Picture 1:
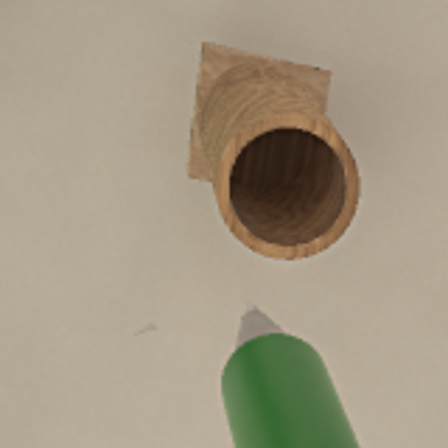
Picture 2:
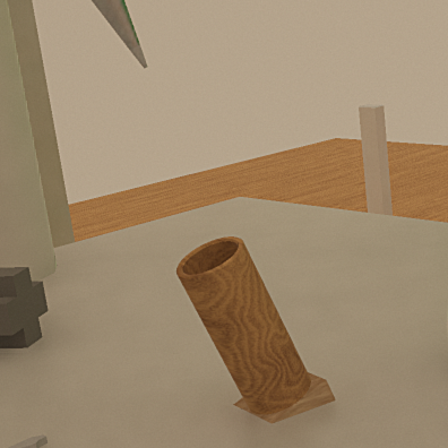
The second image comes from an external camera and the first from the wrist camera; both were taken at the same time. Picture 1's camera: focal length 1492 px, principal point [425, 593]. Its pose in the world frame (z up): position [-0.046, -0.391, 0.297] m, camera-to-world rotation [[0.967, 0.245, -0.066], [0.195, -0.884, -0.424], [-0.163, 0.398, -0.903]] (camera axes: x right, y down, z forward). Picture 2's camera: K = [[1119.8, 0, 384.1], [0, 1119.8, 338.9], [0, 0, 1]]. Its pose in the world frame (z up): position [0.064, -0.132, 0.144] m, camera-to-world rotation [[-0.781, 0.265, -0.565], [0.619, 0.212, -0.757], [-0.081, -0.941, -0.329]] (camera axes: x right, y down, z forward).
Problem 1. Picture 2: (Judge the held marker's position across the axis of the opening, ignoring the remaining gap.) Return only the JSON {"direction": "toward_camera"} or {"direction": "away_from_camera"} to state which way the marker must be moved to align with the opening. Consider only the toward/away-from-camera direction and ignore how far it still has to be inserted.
{"direction": "toward_camera"}
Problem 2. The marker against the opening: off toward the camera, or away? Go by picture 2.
away
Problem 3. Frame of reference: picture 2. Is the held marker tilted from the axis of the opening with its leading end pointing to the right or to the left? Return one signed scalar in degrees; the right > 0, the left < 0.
2
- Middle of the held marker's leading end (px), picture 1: [249, 306]
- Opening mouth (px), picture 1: [288, 188]
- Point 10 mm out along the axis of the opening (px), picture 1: [295, 203]
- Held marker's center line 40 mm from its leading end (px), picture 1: [289, 429]
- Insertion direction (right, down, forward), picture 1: [-0.18, -0.46, 0.87]
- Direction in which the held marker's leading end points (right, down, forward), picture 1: [-0.21, -0.48, 0.85]
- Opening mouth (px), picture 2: [209, 256]
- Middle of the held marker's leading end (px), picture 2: [145, 67]
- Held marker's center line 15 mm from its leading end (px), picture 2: [120, 20]
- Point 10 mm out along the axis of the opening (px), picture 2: [195, 229]
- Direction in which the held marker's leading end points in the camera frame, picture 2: [0.38, 0.78, 0.50]
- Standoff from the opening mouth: 59.8 mm
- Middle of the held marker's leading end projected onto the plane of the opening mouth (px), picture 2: [229, 236]
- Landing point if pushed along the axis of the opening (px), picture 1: [219, 198]
